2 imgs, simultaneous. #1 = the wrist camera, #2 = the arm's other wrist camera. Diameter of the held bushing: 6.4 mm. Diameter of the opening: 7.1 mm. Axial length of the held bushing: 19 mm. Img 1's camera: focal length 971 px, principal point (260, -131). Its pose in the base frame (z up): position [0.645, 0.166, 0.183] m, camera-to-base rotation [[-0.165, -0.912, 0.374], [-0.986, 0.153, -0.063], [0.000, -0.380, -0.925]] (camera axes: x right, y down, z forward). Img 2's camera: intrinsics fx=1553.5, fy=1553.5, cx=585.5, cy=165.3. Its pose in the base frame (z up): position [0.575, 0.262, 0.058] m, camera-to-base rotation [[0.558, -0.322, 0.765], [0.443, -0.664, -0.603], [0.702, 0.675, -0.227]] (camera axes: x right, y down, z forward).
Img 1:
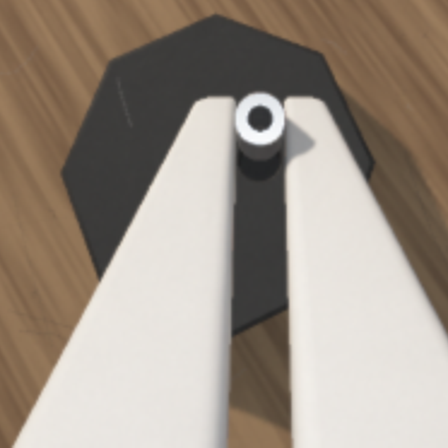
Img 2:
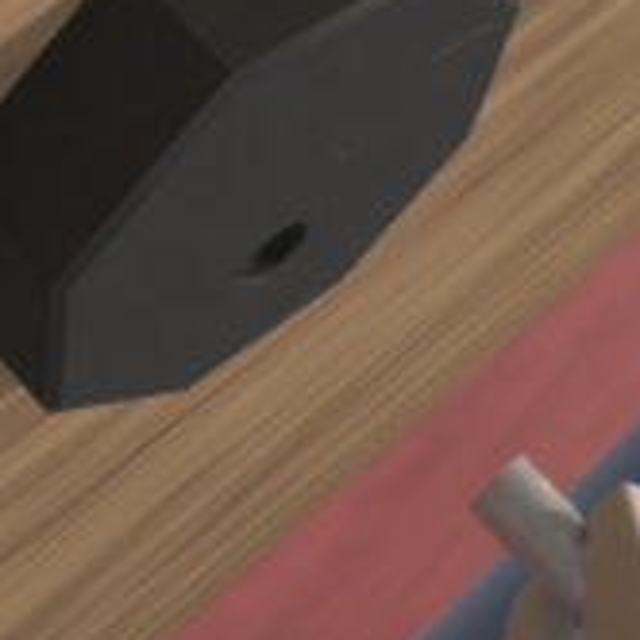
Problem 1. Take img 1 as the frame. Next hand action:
It's lined up and straight, so guide it straight in.
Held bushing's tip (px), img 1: (260, 137)
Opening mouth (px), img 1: (259, 158)
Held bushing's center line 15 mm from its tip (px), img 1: (260, 122)
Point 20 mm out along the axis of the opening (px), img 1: (260, 144)
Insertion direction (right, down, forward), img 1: [0.00, 0.38, 0.93]
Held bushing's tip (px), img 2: (495, 482)
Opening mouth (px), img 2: (276, 253)
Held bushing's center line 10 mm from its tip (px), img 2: (579, 570)
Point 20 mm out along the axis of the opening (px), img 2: (431, 416)
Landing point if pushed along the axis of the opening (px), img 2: (277, 253)
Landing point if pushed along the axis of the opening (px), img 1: (260, 157)
